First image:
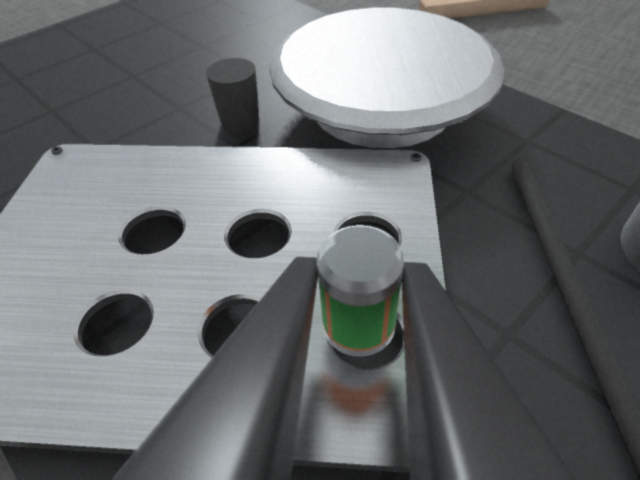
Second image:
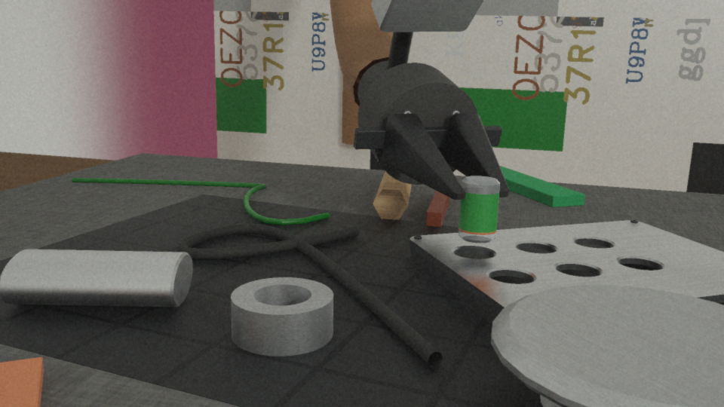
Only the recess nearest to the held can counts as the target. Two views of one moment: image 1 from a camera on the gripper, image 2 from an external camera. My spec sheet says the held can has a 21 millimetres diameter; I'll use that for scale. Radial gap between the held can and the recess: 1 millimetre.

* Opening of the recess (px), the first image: [366, 332]
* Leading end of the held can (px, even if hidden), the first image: [358, 326]
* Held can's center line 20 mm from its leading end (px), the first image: [359, 288]
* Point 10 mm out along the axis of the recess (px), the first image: [367, 314]
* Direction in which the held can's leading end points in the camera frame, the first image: [0.05, 0.65, 0.76]
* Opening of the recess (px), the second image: [474, 252]
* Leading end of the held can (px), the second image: [476, 239]
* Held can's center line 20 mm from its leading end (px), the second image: [479, 204]
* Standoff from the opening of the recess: 7 mm
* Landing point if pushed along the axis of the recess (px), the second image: [476, 250]
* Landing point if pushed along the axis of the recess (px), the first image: [358, 338]
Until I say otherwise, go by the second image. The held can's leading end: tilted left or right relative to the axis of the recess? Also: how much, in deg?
0.1 degrees left
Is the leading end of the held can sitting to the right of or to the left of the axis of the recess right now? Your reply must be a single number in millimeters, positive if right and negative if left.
1
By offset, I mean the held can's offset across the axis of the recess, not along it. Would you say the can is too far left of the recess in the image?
No
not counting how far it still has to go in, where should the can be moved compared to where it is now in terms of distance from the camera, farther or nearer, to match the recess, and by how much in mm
nearer, 3 mm
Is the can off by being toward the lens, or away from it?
Away from the lens, 3 mm.
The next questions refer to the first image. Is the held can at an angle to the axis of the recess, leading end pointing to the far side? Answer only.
Yes
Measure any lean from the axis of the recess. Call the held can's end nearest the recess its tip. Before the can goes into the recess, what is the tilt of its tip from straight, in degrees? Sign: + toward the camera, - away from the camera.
-1.6°
